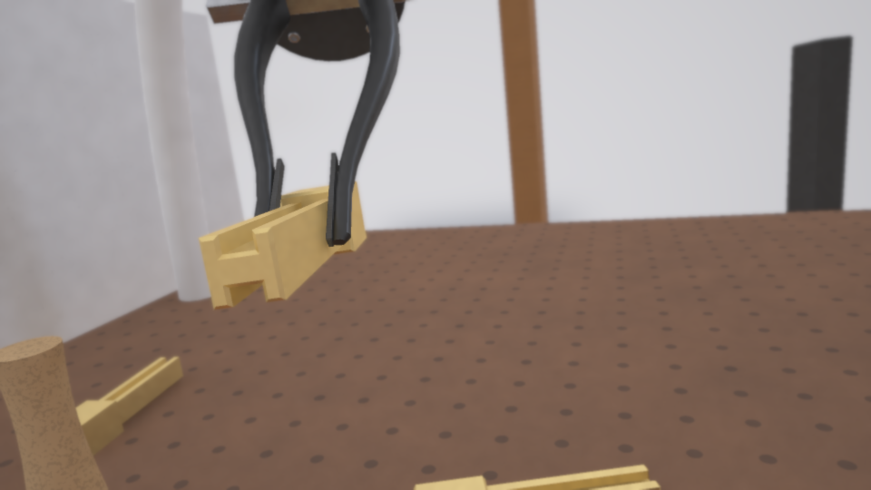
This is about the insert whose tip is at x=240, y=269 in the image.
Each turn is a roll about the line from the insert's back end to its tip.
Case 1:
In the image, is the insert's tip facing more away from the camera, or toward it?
toward
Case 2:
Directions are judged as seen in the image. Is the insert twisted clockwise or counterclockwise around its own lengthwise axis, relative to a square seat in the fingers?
counterclockwise
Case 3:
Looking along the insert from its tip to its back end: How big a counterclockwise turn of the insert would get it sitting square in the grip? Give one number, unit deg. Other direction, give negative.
-3
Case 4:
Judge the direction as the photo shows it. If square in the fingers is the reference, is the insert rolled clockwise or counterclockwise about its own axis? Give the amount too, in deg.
3 degrees counterclockwise
